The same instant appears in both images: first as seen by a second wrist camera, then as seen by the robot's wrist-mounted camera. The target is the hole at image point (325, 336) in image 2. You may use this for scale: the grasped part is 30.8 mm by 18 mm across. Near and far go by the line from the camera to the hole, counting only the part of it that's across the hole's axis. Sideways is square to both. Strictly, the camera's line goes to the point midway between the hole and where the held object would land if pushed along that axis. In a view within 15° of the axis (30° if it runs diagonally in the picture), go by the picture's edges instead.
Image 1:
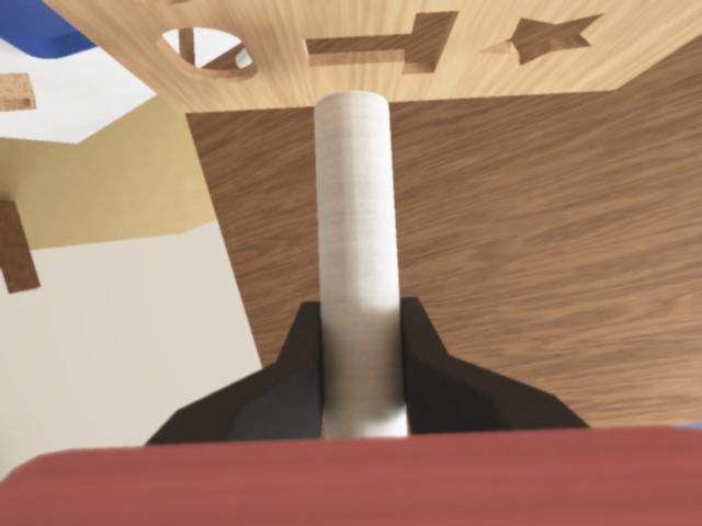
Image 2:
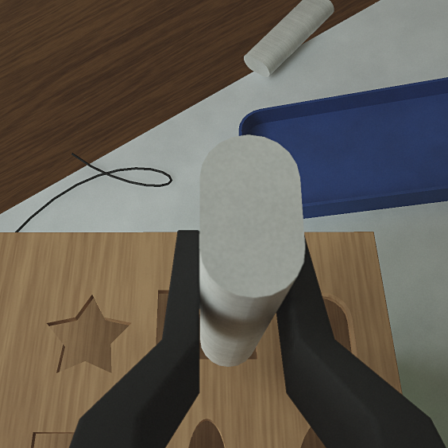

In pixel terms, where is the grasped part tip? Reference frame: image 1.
(351, 120)
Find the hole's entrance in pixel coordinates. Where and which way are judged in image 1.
(211, 59)
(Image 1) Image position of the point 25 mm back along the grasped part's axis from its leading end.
(355, 215)
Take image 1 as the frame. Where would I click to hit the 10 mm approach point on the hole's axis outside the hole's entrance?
(213, 98)
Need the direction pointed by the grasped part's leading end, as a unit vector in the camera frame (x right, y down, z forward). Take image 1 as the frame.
[-0.04, -0.99, 0.14]
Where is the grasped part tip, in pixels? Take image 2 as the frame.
(227, 318)
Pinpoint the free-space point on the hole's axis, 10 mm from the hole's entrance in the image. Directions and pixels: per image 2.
(330, 326)
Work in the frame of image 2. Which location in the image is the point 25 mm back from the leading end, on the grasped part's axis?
(231, 300)
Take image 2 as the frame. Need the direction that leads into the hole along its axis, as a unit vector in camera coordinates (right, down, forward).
[0.00, 0.49, 0.87]
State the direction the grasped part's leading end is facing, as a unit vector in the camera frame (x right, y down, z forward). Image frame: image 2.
[0.00, 0.35, 0.94]
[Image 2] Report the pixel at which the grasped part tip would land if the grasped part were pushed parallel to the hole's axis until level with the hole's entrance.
(225, 336)
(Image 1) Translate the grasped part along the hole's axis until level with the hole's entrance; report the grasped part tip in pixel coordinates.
(348, 51)
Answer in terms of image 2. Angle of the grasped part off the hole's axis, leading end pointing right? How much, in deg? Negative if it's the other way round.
-3
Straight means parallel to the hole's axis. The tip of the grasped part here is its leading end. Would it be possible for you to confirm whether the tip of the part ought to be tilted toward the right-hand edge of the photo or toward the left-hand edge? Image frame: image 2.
It ought to be tilted toward the right-hand edge.
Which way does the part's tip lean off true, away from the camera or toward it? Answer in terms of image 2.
Away
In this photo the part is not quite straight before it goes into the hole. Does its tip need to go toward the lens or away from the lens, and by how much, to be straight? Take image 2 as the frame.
Toward the lens, 8°
